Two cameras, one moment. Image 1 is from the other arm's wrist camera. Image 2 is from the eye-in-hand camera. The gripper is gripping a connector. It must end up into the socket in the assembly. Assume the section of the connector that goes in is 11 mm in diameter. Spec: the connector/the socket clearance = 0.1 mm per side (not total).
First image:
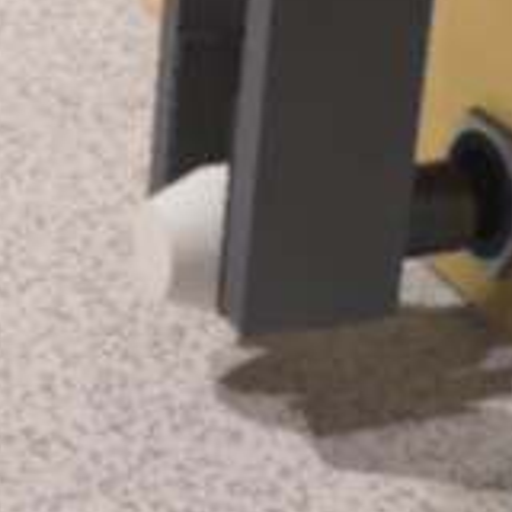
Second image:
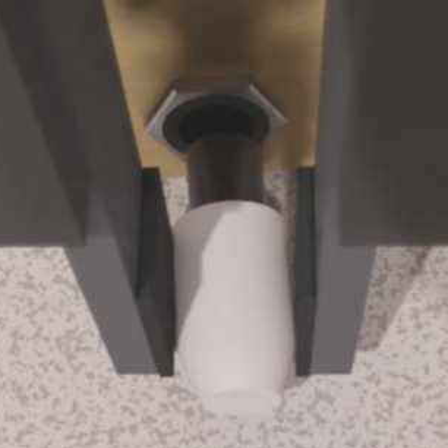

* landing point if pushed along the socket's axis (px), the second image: (222, 129)
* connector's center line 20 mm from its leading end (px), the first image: (312, 226)
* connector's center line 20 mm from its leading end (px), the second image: (232, 270)
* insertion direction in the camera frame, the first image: [0.87, -0.04, 0.49]
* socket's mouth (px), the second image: (216, 128)
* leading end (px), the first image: (462, 203)
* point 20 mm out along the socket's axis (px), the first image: (330, 216)
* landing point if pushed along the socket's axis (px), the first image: (481, 200)
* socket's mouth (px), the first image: (478, 194)
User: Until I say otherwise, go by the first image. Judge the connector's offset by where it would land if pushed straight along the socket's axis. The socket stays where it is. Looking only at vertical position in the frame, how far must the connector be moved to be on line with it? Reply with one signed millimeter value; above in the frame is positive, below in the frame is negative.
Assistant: +0.8 mm
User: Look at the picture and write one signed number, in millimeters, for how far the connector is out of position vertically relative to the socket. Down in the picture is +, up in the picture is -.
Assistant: +0.8 mm
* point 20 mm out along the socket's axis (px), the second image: (225, 251)
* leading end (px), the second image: (223, 146)
